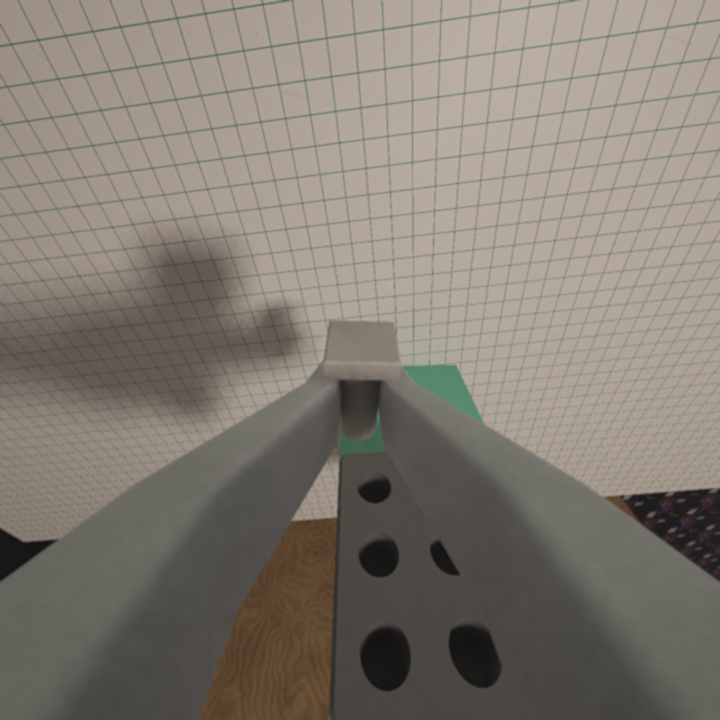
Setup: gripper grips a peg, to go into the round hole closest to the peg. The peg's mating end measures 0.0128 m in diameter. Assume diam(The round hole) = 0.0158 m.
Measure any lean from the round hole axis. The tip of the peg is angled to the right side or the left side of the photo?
It is angled to the left side.
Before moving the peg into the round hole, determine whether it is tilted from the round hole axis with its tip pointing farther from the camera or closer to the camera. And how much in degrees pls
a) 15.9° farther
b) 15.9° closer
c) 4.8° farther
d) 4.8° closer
c
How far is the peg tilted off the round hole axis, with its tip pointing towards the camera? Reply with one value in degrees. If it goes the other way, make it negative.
-4.8
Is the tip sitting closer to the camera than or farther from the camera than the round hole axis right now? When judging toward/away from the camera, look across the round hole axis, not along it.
closer
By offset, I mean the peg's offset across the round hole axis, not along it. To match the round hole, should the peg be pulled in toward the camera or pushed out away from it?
Pushed out
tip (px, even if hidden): (358, 428)
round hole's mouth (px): (374, 486)
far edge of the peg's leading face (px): (358, 418)
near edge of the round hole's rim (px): (374, 503)
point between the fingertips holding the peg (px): (360, 386)
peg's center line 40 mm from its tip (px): (362, 340)
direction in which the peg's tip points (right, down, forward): [-0.03, 0.76, 0.65]
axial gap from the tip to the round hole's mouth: 43.8 mm
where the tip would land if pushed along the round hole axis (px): (358, 494)
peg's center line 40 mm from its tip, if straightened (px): (358, 334)
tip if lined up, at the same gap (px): (377, 420)
